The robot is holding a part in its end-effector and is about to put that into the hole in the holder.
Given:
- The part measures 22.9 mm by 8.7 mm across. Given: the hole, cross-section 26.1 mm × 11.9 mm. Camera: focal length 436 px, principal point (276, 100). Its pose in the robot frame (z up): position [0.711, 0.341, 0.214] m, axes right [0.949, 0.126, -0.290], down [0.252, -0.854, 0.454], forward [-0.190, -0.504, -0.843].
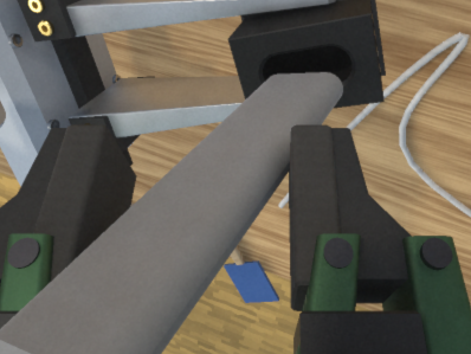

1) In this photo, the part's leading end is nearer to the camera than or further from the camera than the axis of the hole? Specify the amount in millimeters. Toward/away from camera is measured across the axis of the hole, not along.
further, 2.0 mm
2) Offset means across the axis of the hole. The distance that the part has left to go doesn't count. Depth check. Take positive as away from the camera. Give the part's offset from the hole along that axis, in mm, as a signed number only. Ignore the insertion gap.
+2.0
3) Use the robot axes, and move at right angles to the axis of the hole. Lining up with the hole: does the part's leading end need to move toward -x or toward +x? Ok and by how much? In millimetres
-x, 0.7 mm
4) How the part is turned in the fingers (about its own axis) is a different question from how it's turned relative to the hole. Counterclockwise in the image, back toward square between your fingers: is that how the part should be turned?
No
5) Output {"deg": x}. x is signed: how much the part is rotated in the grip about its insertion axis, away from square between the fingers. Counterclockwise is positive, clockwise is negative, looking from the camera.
{"deg": 14}
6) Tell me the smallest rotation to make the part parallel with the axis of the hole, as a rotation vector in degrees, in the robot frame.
[-5, 15, 0]
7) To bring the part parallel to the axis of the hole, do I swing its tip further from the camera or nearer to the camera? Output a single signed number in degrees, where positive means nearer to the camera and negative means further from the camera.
-6
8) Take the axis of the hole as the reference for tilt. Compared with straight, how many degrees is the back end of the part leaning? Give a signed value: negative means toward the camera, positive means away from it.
+6°
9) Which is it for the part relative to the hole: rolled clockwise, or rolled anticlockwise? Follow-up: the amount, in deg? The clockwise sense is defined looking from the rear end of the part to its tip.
0 degrees
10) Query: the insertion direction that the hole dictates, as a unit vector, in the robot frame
[-0.12, -0.05, -0.99]
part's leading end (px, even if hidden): (305, 85)
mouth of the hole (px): (306, 71)
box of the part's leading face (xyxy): [272, 74, 340, 96]
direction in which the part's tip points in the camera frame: [0.43, -0.45, 0.78]
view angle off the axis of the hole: 23 degrees
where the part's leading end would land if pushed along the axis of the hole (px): (307, 78)
